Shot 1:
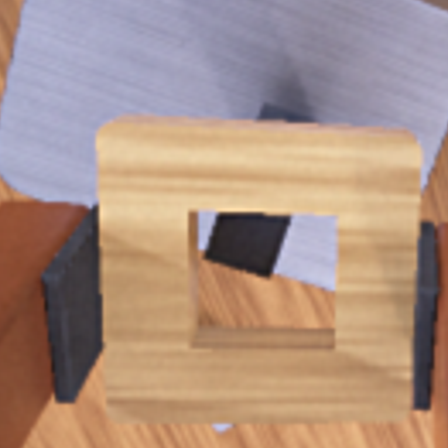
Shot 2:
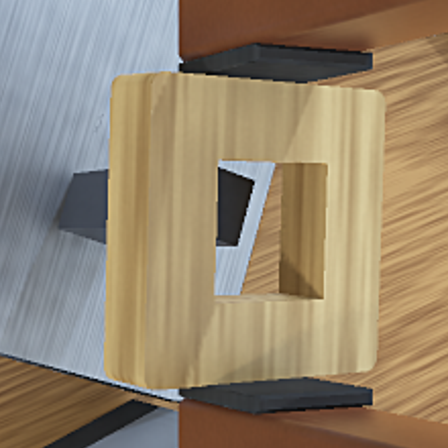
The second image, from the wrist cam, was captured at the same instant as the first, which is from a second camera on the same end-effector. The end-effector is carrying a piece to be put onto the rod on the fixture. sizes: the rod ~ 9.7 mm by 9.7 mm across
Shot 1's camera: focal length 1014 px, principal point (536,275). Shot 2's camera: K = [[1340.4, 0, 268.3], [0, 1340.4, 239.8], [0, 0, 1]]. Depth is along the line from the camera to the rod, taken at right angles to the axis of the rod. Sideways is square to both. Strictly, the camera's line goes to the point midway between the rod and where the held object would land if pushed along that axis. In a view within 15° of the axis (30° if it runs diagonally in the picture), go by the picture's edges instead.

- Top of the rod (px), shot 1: (246,240)
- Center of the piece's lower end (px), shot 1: (267,263)
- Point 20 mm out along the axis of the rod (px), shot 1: (223,306)
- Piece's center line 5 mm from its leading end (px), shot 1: (265,273)
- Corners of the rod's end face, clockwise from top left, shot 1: (221,198), (291,221), (270,280), (202,259)
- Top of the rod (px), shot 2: (216,202)
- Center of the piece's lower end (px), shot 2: (228,228)
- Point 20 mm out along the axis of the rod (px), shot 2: (289,199)
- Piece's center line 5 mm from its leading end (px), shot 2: (251,229)
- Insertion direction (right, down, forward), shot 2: [-0.48, 0.00, 0.88]
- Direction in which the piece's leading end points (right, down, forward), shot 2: [-0.63, -0.05, 0.78]
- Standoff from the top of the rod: 5.4 mm
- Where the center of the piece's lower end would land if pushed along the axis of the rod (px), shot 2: (210,228)
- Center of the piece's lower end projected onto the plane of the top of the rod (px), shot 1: (272,247)
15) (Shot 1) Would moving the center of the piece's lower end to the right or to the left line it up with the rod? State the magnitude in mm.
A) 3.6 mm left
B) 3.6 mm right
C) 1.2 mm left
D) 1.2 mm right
A
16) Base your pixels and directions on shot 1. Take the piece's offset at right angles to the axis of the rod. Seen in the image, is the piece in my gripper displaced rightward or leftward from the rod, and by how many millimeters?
Rightward, 3.6 mm
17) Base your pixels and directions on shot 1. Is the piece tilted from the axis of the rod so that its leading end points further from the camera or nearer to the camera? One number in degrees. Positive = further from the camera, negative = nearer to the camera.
11
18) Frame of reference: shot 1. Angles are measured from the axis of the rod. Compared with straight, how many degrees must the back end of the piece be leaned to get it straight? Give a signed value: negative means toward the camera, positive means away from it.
+11°
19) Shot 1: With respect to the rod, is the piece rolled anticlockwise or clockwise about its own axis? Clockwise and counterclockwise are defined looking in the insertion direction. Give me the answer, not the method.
Anticlockwise
